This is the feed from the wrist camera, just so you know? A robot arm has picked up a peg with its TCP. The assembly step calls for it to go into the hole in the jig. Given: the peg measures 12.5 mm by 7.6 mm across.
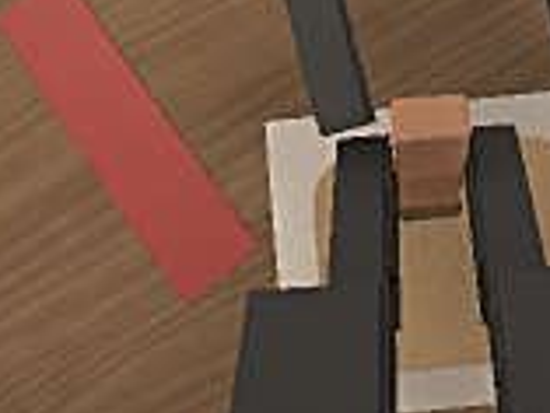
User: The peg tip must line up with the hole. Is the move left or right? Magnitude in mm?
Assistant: 0 mm
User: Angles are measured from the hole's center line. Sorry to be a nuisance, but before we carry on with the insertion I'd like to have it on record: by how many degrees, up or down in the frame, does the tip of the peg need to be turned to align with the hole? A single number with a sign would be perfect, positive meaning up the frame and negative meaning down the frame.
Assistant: +14°
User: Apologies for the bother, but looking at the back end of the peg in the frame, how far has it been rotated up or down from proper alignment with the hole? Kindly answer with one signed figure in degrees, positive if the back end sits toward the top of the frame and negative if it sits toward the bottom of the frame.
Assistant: +14°
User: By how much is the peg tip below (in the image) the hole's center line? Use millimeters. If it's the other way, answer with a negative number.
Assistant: -1
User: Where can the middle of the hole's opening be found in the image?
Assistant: (428, 198)
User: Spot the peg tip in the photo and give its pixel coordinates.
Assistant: (427, 189)
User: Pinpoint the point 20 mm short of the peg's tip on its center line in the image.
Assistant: (428, 153)
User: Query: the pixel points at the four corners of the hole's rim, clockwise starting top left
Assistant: (394, 180), (458, 174), (462, 216), (398, 222)
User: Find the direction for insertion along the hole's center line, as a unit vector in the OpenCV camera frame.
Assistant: [0.04, 0.13, 0.99]
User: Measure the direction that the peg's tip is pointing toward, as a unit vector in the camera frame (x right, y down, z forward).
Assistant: [0.02, 0.36, 0.93]
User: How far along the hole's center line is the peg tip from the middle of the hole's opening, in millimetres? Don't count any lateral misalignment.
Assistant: Can't tell exactly from nearly end-on: about 10 to 28 mm. A side view would settle it.
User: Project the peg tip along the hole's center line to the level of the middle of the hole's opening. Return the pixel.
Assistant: (427, 194)
